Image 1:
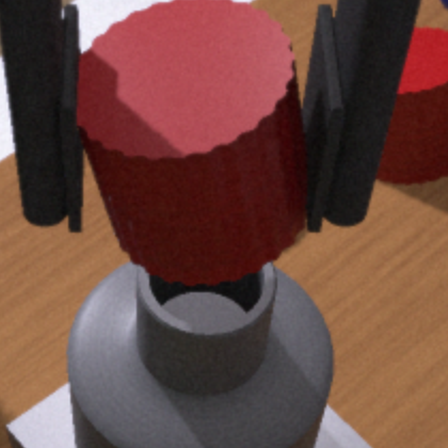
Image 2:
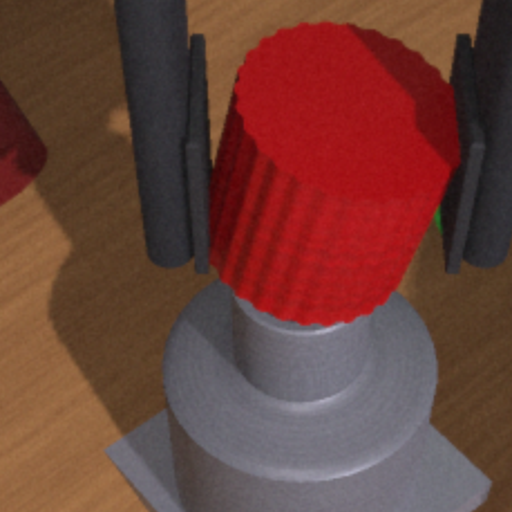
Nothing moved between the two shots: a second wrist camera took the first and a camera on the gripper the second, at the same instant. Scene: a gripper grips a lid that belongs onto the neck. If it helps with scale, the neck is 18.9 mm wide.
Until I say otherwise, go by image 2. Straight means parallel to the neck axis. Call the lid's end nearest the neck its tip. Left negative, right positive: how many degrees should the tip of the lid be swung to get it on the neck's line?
12°
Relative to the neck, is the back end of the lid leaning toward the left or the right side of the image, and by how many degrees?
Toward the right side, 12 degrees
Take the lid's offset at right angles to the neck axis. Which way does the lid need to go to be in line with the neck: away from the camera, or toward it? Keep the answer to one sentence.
It needs to go away from the camera.
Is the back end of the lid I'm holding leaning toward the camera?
Yes.
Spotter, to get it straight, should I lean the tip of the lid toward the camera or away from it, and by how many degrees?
Toward the camera, 2°
